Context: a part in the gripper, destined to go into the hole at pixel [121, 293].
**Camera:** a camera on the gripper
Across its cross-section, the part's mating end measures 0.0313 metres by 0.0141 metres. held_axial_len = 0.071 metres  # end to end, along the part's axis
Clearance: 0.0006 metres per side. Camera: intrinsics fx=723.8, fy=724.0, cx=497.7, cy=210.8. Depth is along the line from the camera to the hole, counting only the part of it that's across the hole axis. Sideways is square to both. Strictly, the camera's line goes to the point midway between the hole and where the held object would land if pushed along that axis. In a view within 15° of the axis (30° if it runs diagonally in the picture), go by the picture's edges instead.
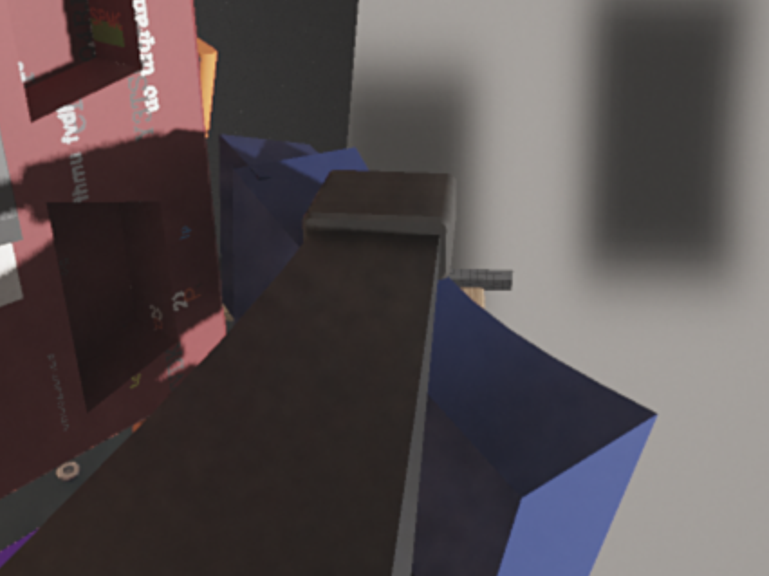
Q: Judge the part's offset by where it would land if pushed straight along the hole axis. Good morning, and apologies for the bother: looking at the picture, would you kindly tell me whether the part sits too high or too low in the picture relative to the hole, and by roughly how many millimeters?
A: Too high, by 19.6 mm
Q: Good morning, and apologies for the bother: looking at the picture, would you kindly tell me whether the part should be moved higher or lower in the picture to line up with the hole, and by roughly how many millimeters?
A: Lower, by 19.6 mm
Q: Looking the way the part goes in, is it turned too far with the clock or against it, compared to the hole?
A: Against it
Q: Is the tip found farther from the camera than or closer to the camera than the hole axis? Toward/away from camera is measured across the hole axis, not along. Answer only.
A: farther
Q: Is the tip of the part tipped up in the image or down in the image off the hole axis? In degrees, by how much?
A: up, 19°
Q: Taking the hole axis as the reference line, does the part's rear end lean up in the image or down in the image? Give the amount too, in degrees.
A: down, 19°
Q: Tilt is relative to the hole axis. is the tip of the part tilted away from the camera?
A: yes
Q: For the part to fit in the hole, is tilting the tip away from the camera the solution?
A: No
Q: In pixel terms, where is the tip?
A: (261, 210)
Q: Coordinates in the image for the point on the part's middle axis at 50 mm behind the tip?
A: (441, 419)
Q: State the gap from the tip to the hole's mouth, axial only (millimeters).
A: 4.8 mm
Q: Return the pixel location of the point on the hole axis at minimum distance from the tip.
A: (141, 303)
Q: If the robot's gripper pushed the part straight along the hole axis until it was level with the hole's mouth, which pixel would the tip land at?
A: (241, 203)
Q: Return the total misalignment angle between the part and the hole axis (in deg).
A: 20°
